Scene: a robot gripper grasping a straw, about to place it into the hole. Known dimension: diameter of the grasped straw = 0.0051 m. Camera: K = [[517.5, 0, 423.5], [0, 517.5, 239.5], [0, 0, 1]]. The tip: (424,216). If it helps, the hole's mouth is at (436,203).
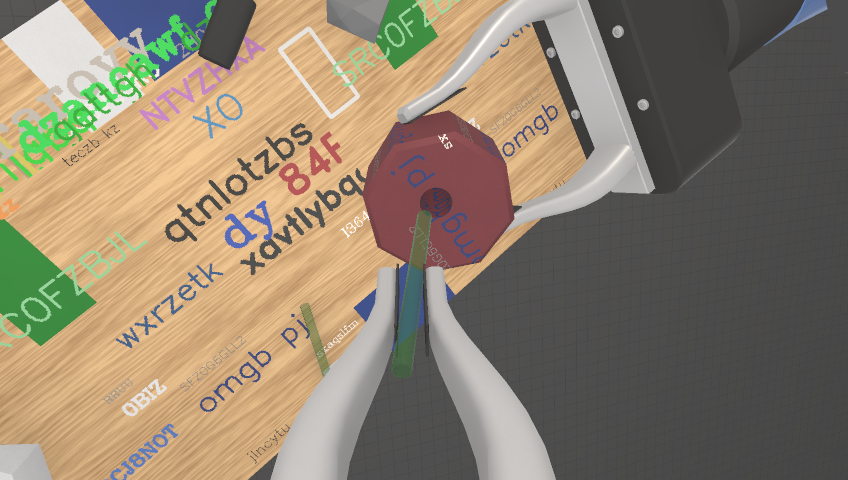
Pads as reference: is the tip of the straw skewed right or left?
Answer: right

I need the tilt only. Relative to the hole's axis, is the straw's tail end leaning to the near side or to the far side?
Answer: far side
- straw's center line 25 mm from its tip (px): (418,258)
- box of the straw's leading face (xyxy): [417, 210, 431, 222]
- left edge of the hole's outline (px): (419,204)
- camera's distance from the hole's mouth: 19.0 cm
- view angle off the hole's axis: 22.6°
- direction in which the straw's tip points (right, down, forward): [0.08, -0.56, 0.82]
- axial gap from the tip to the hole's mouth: 10 mm
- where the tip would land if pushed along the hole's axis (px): (423,205)
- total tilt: 10.0°
